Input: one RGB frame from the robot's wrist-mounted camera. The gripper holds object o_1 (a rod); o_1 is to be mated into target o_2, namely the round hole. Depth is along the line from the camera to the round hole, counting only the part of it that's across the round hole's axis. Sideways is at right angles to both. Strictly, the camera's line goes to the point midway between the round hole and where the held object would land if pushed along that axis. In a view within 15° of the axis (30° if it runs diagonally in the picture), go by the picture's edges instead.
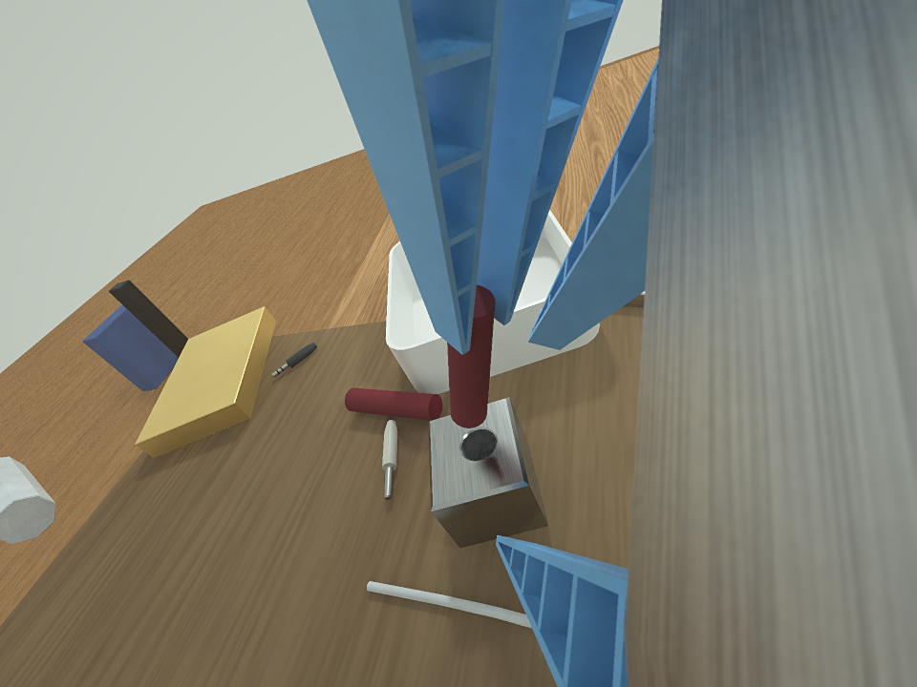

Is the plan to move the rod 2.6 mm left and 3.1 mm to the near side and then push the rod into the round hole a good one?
No. Tilt the rod's tail end 15° left and 15° to the far side, pivoting on its leading end. Then make that move, and guide it straight in.
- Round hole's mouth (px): (478, 443)
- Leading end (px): (468, 412)
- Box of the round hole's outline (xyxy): [460, 428, 496, 459]
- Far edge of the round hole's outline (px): (471, 431)
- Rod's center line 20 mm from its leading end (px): (469, 382)
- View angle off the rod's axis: 32°
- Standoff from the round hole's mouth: 15.8 mm
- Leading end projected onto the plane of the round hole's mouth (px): (481, 435)
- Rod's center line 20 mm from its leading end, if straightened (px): (450, 378)
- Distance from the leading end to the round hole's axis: 4.1 mm
